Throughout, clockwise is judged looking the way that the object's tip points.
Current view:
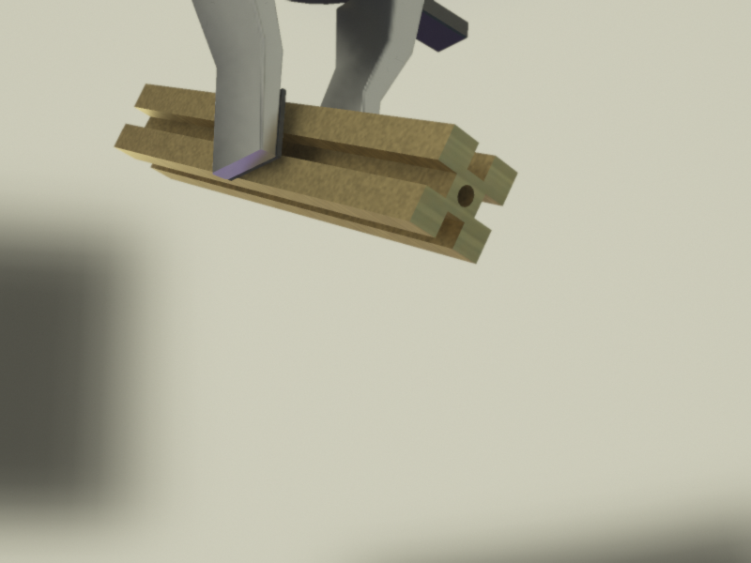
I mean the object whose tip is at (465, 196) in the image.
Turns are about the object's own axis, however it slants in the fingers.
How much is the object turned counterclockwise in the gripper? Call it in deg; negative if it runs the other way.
7
